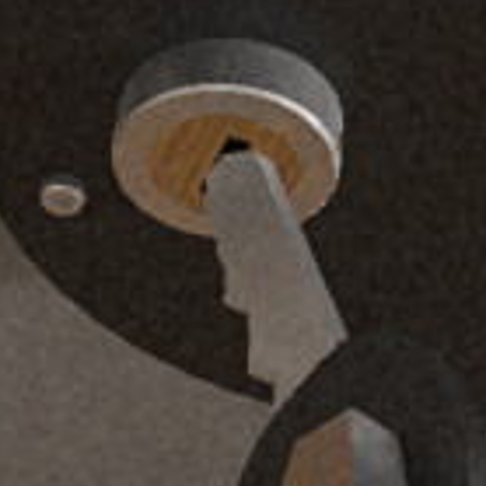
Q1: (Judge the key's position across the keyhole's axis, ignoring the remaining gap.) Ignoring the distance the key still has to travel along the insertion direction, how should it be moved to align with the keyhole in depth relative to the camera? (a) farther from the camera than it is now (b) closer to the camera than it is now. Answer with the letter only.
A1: a
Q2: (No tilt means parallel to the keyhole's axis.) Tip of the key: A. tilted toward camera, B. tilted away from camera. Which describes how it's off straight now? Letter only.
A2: B
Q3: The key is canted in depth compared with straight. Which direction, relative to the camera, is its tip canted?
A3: Away from the camera
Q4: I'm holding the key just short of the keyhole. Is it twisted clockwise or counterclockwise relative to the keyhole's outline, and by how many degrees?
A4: Clockwise, 23 degrees.
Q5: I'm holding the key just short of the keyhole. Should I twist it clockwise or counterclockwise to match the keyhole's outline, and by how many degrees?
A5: Counterclockwise, 23 degrees.
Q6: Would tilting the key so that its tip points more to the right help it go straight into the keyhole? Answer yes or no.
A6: yes
